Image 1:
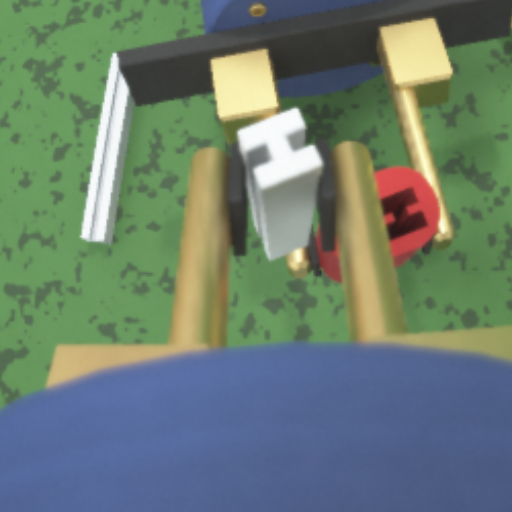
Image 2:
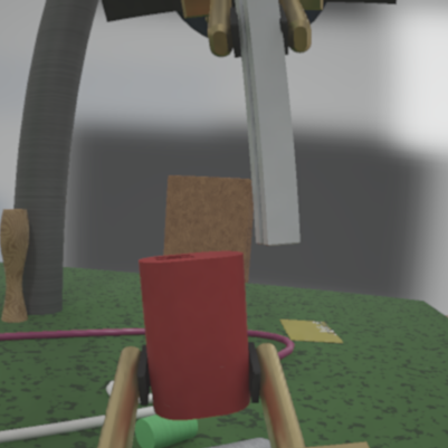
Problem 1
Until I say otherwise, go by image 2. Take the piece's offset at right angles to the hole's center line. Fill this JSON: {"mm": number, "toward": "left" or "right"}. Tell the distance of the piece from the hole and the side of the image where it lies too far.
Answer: {"mm": 27, "toward": "right"}
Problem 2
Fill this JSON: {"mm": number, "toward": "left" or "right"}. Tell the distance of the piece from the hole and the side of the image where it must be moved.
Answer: {"mm": 27, "toward": "left"}
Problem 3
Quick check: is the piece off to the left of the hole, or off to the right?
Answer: It's off to the right.
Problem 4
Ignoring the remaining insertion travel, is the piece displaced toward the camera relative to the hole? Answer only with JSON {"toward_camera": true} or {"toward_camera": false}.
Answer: {"toward_camera": false}
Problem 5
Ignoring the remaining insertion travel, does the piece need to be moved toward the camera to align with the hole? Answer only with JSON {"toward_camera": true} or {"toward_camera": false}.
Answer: {"toward_camera": true}
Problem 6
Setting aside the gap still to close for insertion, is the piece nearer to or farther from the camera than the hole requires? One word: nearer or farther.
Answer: farther
